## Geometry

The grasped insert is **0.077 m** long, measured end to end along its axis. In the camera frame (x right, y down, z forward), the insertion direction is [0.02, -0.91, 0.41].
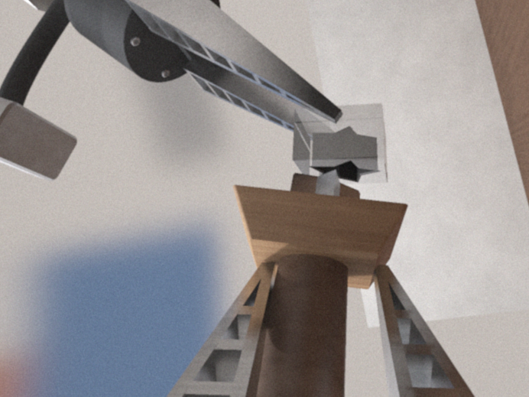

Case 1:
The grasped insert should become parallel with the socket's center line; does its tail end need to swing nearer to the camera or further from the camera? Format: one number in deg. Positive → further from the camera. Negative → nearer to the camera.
14.6
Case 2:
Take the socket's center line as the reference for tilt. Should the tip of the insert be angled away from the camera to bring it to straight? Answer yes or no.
no
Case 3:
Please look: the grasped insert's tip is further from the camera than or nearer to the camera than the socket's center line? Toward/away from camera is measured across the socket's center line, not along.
Nearer
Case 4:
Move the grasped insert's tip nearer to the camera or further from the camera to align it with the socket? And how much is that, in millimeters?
29.4 mm further
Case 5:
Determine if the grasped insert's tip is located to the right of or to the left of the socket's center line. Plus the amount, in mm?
8.1 mm left
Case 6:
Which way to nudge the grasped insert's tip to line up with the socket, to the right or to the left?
Right
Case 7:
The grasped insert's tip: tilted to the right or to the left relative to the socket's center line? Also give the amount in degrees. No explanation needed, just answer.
5.2 deg right
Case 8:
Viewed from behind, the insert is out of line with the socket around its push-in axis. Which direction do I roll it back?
Counterclockwise
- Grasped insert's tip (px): [323, 186]
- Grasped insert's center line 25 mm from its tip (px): [315, 247]
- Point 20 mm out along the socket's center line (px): [343, 215]
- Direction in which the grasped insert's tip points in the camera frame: [0.12, -0.77, 0.62]
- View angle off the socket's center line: 72.1 deg
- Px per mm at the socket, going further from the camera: 0.7
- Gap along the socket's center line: 15.3 mm
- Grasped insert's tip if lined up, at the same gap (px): [343, 205]
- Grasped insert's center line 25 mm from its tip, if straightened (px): [322, 252]
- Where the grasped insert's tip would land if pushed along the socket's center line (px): [324, 149]
